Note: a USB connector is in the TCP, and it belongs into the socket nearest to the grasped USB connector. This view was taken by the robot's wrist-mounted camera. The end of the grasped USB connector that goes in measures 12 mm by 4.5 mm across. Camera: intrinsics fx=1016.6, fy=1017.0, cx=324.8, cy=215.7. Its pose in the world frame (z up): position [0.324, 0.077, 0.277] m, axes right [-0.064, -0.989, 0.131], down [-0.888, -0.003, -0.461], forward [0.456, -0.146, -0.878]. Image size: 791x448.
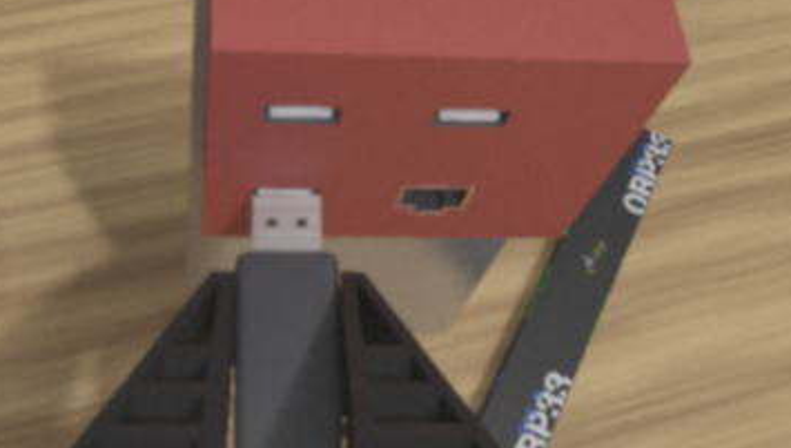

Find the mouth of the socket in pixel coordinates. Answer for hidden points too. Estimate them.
[285, 196]
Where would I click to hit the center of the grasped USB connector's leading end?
[286, 200]
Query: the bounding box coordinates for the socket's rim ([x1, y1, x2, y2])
[250, 189, 321, 203]
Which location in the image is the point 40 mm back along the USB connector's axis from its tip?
[288, 419]
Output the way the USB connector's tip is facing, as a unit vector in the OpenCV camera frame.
[-0.03, -0.89, 0.46]
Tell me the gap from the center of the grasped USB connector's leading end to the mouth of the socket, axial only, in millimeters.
1.4 mm
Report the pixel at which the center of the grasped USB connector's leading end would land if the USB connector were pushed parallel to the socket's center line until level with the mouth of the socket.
[286, 193]
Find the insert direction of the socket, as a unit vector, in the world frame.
[1.00, 0.00, 0.00]
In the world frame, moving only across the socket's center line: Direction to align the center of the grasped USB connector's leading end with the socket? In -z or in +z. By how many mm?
-z, 1.1 mm
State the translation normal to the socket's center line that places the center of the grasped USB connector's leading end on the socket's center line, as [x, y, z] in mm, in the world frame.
[0.0, 0.0, -1.1]
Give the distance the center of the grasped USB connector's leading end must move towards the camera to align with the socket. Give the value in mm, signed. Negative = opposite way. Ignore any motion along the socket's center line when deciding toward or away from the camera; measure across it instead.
-1.1
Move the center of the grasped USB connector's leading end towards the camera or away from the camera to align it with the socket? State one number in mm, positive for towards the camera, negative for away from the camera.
-1.1
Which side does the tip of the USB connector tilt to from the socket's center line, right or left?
right
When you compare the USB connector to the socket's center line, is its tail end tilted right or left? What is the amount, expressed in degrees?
left, 2 deg
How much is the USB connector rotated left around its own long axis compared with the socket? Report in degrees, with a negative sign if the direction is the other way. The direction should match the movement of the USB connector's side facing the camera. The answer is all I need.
6
